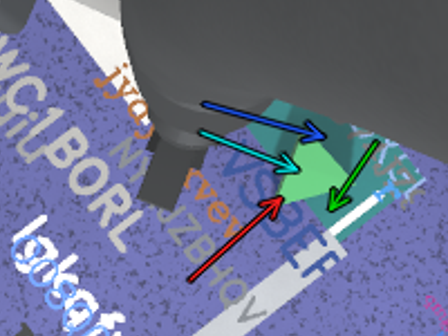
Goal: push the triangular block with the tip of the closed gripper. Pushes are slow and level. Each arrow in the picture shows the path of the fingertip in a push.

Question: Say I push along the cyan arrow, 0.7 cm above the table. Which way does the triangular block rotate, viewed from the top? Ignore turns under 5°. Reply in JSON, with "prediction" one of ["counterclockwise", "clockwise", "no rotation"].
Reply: {"prediction": "no rotation"}

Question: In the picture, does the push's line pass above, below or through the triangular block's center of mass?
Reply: Through it

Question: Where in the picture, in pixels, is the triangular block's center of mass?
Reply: (309, 173)
